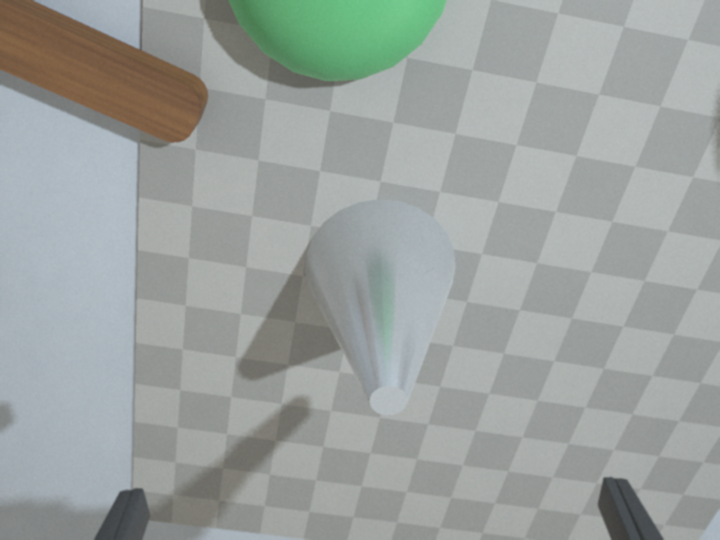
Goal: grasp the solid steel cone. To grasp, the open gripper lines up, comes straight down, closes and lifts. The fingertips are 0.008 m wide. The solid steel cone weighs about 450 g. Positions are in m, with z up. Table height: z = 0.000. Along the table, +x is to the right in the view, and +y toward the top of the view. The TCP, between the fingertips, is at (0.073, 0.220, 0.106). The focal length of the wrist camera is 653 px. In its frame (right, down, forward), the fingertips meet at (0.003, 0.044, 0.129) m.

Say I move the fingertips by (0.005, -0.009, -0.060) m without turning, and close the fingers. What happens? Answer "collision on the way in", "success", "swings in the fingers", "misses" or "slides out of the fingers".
success
